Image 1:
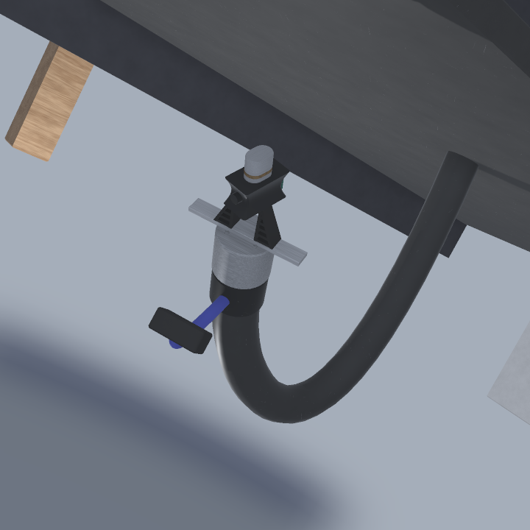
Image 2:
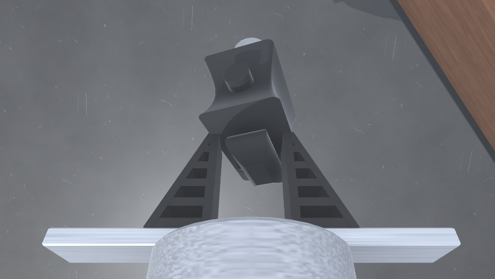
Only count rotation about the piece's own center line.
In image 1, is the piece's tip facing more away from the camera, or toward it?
toward
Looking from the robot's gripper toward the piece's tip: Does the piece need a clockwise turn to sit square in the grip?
yes
